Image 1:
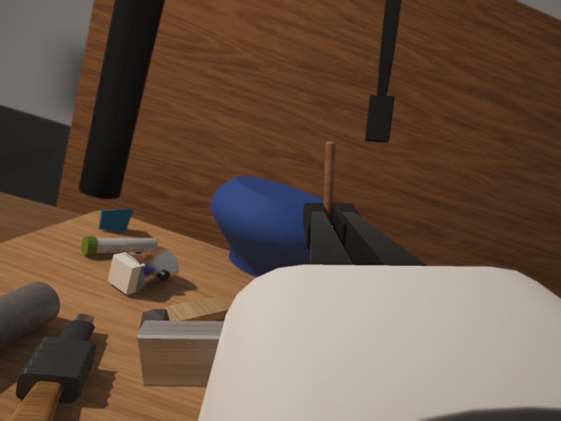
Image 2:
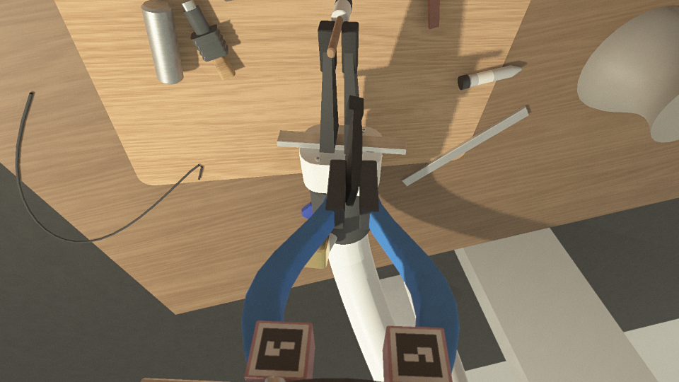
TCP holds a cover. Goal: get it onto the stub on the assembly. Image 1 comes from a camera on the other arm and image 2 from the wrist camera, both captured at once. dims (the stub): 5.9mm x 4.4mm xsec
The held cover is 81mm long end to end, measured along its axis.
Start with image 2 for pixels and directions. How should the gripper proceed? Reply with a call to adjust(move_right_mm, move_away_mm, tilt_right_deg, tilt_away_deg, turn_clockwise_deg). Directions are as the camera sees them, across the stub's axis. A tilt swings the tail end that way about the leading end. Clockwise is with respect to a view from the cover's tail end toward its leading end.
adjust(-18.9, -27.6, -3, 5, -13)
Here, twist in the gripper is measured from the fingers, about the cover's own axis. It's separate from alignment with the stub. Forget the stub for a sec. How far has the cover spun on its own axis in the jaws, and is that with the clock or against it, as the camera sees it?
13 degrees with the clock
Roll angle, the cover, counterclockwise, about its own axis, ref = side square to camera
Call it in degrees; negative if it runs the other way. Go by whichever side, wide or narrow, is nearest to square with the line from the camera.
-13
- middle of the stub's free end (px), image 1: (330, 141)
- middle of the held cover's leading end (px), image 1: (376, 141)
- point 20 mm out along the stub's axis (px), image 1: (332, 97)
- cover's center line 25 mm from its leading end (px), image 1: (384, 73)
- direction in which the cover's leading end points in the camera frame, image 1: [-0.08, 0.99, 0.14]
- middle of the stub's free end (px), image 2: (330, 53)
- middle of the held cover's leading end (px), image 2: (354, 103)
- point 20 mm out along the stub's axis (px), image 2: (325, 72)
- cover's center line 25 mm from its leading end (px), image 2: (354, 127)
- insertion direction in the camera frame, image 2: [0.11, -0.74, 0.66]
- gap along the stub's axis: 1.3 mm
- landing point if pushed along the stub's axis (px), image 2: (354, 102)
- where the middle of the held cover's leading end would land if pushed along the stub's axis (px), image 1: (376, 144)
